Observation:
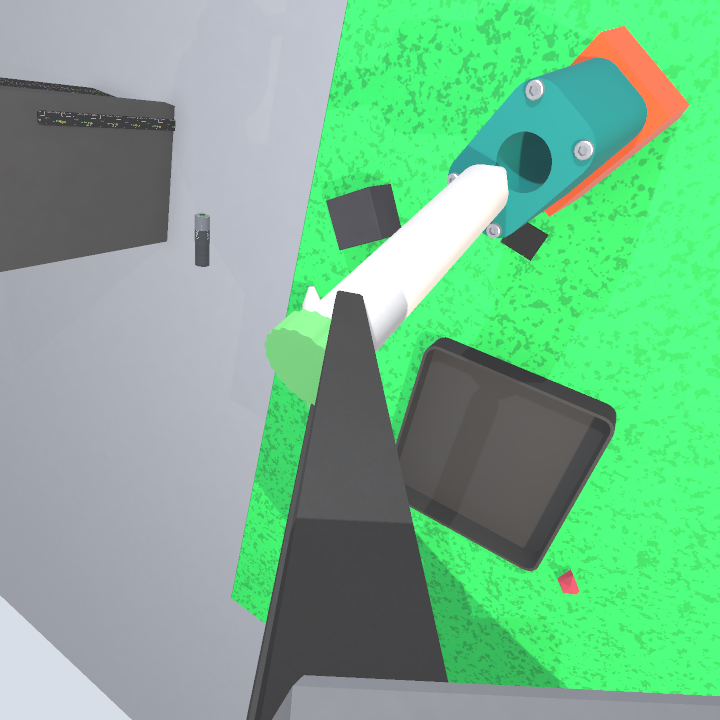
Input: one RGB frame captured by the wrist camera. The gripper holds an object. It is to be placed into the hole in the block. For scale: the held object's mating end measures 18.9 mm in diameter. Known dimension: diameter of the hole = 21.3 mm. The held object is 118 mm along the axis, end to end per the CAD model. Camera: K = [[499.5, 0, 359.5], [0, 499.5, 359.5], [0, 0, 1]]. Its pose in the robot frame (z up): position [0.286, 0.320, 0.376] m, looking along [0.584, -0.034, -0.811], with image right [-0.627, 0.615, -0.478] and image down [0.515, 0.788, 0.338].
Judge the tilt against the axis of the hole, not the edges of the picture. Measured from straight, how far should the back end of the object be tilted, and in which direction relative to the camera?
2.4°, away from the camera
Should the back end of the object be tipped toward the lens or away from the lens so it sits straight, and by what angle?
Away from the lens, 2.4°
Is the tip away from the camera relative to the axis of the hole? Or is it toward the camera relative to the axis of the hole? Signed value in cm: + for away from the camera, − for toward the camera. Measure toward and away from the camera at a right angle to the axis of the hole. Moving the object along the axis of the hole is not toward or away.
0.72
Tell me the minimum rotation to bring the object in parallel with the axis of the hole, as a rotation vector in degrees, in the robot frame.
[9, 0, -3]
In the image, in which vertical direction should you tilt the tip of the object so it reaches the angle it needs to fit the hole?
Down
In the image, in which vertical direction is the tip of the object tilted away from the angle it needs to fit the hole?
Up
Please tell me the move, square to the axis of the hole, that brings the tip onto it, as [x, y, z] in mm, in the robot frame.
[-6.4, 2.8, 2.1]
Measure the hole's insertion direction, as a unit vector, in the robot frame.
[-0.31, 0.00, -0.95]
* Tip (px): (500, 173)
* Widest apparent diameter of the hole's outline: 61 px
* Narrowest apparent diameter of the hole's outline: 55 px
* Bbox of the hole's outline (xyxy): [496, 131, 551, 193]
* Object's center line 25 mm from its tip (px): (472, 201)
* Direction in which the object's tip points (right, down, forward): [0.54, -0.60, 0.59]
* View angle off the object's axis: 29.2°
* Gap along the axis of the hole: 0.41 cm
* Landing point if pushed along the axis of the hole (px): (505, 170)
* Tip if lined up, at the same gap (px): (517, 166)
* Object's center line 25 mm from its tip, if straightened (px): (464, 192)
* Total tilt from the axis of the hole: 9.2°
